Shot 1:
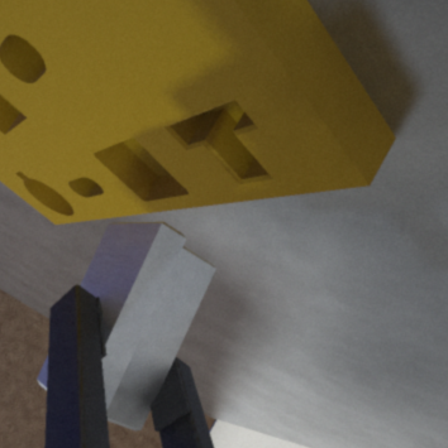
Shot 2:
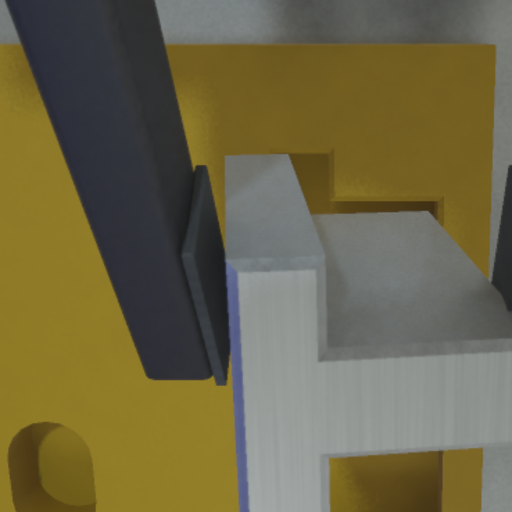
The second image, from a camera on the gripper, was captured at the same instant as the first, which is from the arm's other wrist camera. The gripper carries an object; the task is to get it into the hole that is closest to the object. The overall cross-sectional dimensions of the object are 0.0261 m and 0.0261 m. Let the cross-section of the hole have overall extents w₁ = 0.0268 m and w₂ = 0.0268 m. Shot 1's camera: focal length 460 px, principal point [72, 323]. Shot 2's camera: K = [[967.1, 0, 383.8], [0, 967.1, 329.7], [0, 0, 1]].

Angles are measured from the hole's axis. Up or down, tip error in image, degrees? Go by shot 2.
Up 3°
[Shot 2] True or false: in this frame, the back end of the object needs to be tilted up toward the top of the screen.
True
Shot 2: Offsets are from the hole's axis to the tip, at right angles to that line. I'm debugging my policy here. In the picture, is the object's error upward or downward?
Upward
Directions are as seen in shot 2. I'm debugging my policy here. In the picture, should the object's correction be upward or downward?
Downward
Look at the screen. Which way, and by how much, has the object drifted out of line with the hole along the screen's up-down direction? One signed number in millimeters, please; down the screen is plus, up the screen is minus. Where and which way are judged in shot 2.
-5 mm
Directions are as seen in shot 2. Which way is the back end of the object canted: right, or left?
It's canted right.
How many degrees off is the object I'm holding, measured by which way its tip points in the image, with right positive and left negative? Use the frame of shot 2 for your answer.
-9°
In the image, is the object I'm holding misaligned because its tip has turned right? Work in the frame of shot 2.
No
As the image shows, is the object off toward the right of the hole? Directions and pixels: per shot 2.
No
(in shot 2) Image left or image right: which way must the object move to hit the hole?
Image right
